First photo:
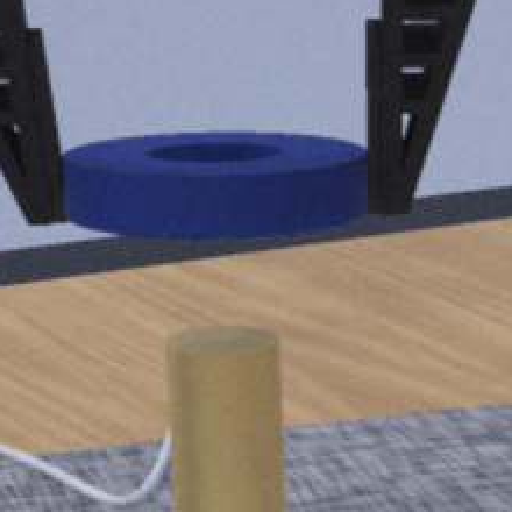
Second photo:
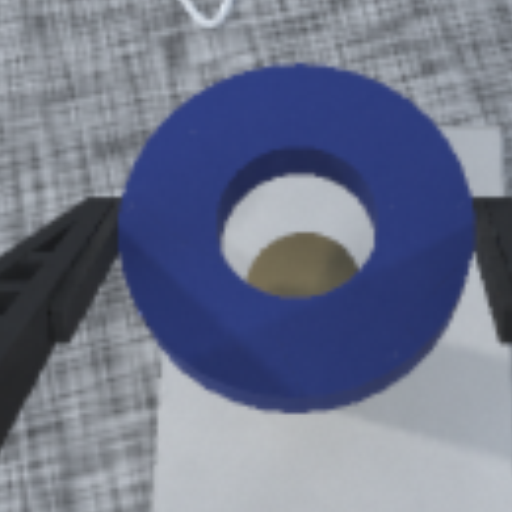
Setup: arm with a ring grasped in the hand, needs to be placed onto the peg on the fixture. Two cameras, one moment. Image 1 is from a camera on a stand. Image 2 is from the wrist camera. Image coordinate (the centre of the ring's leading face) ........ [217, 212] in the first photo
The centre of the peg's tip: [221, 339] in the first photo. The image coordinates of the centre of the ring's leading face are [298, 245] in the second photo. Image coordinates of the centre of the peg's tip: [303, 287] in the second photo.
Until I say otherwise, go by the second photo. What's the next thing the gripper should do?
It's lined up and straight, so slide it straight on.

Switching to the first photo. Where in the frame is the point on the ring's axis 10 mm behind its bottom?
[215, 152]

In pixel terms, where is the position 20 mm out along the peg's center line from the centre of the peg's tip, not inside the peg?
[216, 221]

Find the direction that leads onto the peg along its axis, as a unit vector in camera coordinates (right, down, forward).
[0.02, 0.96, 0.29]

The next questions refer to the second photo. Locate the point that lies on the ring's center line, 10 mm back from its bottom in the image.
[297, 220]

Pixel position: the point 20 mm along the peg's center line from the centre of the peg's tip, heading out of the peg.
[298, 250]

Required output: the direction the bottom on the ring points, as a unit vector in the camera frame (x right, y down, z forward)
[-0.02, 0.41, 0.91]

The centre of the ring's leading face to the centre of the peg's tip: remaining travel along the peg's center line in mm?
21.4 mm

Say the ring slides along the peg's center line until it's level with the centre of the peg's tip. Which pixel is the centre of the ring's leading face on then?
[304, 285]

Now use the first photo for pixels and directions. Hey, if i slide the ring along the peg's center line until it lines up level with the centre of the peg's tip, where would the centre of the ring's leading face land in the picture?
[222, 339]

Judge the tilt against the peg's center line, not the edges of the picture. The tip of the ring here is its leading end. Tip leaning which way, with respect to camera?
Toward the camera.

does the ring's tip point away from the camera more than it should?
no
